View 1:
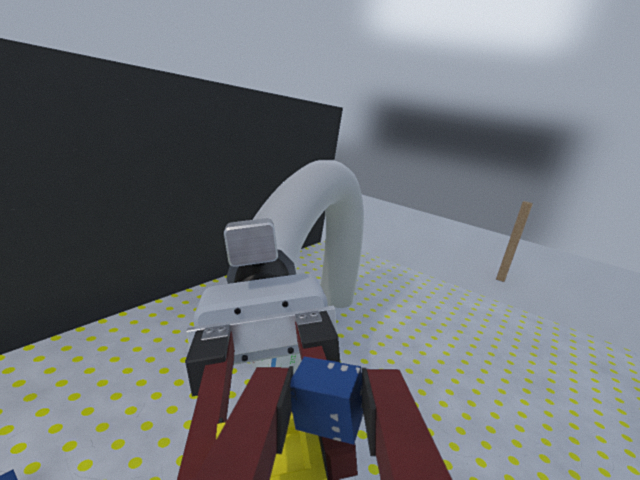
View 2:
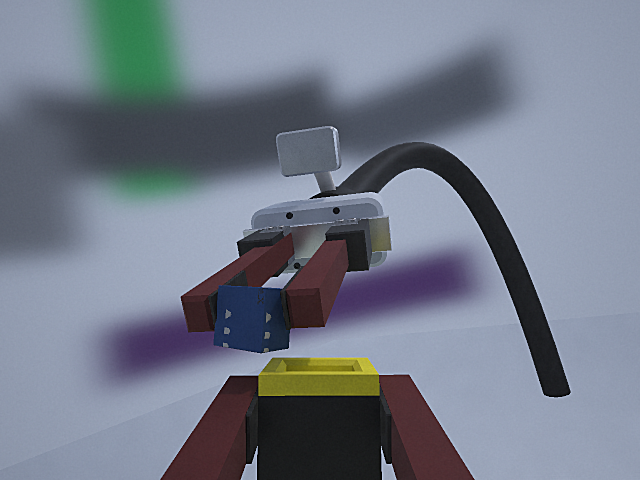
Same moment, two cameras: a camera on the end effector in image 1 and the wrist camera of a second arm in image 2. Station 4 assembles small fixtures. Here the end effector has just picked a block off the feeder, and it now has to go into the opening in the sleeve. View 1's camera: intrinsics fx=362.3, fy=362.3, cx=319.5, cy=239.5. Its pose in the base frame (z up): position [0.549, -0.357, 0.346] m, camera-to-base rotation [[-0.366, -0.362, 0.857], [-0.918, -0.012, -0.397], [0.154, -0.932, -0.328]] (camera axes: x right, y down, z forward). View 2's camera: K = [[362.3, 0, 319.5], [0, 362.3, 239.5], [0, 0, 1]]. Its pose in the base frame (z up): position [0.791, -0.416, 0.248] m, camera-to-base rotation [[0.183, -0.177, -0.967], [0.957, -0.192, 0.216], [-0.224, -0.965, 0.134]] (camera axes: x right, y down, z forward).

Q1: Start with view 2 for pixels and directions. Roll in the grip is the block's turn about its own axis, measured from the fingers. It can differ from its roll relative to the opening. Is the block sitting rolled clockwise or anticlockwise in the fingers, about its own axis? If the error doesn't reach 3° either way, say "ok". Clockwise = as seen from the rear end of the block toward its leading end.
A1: Clockwise

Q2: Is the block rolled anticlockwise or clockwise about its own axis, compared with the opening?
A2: Clockwise

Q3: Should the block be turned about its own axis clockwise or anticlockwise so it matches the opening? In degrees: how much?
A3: 31° anticlockwise

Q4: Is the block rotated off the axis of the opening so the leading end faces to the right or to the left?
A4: Left

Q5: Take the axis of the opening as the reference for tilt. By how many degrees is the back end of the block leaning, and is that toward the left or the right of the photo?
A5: 3°, toward the right.

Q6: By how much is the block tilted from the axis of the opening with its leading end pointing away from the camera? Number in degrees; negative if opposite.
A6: 0
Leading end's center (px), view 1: [331, 419]
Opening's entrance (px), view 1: [267, 449]
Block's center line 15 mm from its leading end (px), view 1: [326, 391]
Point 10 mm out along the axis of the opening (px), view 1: [264, 430]
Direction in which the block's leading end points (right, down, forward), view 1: [0.12, 0.92, 0.38]
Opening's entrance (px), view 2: [319, 365]
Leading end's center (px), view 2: [251, 347]
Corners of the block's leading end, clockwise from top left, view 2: [213, 345], [243, 341], [288, 348], [260, 353]
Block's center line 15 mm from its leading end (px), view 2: [254, 307]
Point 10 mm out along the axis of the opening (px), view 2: [319, 338]
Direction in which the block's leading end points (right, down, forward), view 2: [-0.05, 0.99, -0.14]
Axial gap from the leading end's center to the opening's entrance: 7.0 mm
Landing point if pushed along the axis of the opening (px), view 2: [250, 366]
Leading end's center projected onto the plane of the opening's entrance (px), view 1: [331, 432]
